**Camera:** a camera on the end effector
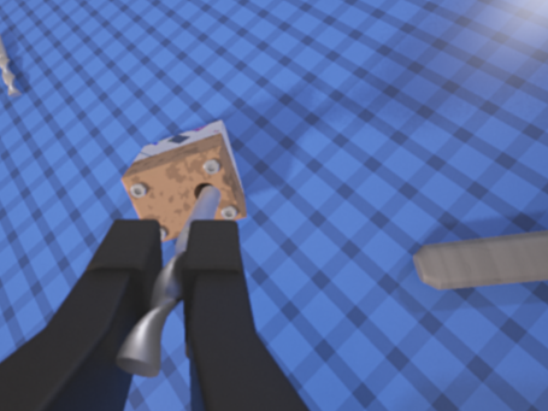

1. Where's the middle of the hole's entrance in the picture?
[205, 192]

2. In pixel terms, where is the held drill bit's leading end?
[211, 194]

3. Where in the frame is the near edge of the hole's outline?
[206, 182]

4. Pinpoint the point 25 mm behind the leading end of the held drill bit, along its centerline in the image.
[195, 230]

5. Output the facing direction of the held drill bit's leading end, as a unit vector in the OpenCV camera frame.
[0.17, -0.26, 0.95]

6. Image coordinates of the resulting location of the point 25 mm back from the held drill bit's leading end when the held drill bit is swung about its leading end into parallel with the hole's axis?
[208, 235]

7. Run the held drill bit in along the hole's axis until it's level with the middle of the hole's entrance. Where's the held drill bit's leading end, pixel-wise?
[212, 185]

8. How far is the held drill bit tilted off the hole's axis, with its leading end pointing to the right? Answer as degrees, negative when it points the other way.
8

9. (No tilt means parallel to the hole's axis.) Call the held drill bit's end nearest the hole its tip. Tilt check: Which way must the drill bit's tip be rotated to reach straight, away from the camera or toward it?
The tip must be rotated 3° toward the camera.

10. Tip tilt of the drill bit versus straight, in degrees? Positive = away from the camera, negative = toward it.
+3°

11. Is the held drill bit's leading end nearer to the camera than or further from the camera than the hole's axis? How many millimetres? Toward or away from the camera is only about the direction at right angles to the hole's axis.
Nearer, 3.1 mm

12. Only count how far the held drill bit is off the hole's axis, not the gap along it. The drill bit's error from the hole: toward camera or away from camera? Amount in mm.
Toward camera, 3.1 mm.

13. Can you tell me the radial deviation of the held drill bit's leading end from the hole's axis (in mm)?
3.8 mm
